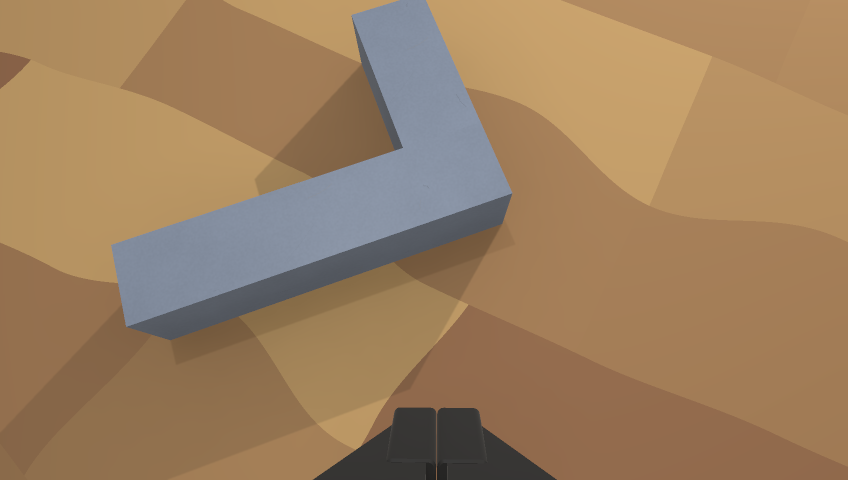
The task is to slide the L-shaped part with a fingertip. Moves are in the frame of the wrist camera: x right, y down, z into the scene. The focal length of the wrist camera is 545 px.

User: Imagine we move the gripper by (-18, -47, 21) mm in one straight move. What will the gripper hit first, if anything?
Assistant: The L-shaped part

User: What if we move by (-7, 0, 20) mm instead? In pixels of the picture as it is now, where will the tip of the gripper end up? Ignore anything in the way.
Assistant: (410, 404)

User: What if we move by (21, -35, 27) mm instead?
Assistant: (505, 284)

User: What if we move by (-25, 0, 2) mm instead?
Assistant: (340, 426)
